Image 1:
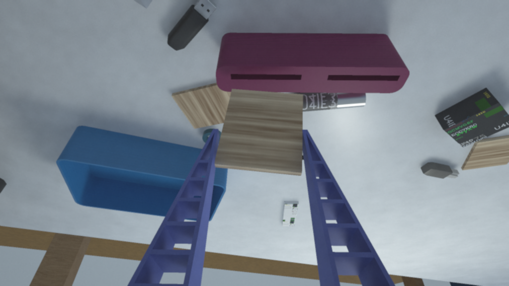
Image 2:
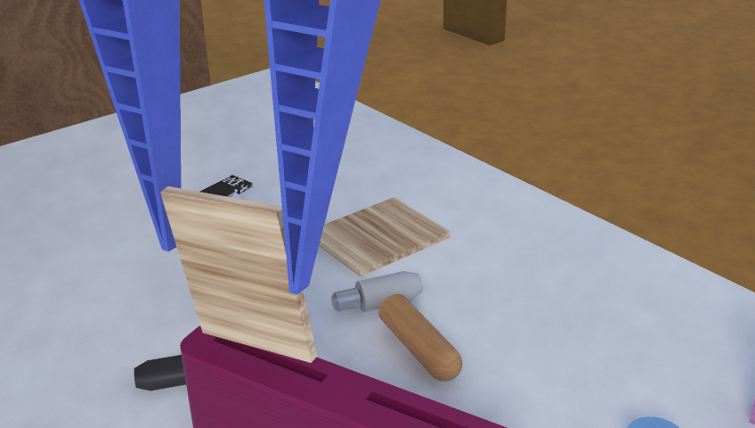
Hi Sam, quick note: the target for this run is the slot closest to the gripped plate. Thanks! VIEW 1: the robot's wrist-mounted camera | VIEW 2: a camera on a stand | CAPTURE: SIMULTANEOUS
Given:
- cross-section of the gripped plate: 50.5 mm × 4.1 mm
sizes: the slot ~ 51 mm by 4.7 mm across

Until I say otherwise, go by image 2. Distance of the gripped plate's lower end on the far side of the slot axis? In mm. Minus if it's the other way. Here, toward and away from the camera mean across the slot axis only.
-5.2
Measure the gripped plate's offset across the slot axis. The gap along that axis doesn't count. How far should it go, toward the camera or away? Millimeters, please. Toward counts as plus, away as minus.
-5.2 mm
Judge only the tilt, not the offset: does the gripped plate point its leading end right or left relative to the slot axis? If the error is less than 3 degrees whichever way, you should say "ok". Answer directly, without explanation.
right
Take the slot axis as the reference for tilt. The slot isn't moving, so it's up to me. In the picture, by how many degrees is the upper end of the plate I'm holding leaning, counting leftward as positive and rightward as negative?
7.1°
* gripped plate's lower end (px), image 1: [267, 93]
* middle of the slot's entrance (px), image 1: [266, 77]
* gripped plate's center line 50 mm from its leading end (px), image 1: [259, 151]
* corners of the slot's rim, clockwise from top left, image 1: [230, 74], [301, 74], [300, 80], [231, 79]
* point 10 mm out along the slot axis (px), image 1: [266, 85]
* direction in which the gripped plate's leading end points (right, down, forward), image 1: [0.12, -0.81, 0.57]
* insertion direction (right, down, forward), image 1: [0.02, -0.77, 0.63]
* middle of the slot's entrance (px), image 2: [268, 357]
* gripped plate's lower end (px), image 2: [258, 344]
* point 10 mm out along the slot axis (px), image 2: [266, 336]
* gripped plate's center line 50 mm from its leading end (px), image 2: [228, 230]
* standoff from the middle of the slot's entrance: 10.8 mm
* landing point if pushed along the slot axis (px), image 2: [260, 367]
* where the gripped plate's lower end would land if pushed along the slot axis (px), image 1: [266, 84]
